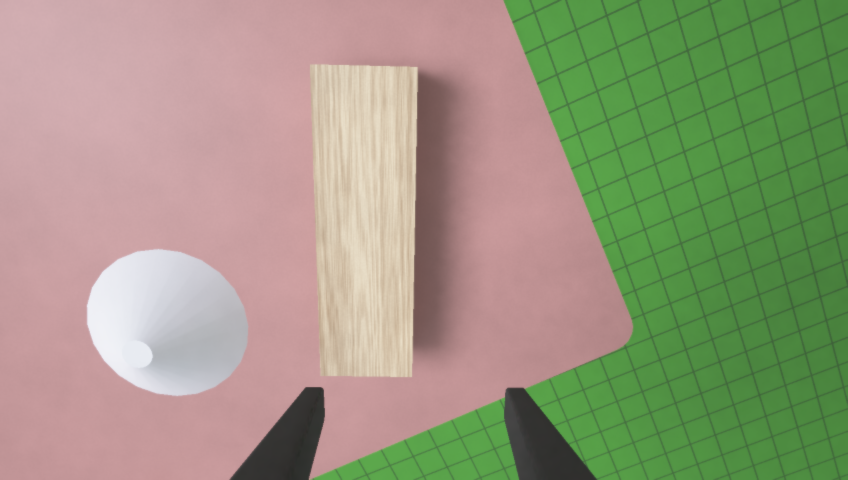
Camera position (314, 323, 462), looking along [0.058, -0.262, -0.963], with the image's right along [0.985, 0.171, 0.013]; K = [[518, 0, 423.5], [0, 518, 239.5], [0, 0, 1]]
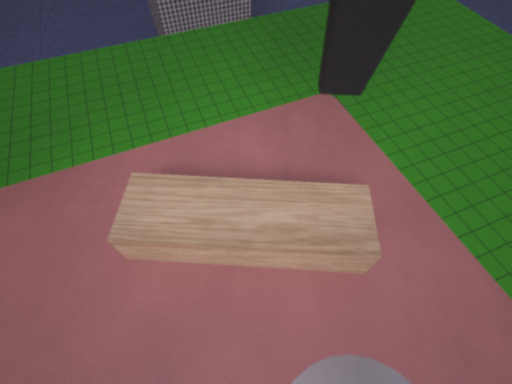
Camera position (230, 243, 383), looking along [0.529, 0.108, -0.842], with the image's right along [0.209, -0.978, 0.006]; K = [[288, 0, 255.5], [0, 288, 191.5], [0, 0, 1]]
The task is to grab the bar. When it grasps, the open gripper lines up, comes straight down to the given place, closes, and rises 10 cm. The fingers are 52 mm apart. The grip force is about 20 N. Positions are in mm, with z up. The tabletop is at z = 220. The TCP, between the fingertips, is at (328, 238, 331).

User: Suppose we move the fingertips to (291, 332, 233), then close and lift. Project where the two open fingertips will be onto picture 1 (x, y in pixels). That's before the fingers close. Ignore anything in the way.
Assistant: (302, 62) and (427, 63)

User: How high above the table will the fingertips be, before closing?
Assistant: 13 mm

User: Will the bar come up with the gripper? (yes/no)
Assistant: yes

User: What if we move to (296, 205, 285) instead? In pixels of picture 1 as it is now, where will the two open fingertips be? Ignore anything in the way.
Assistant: (253, 397) and (388, 397)
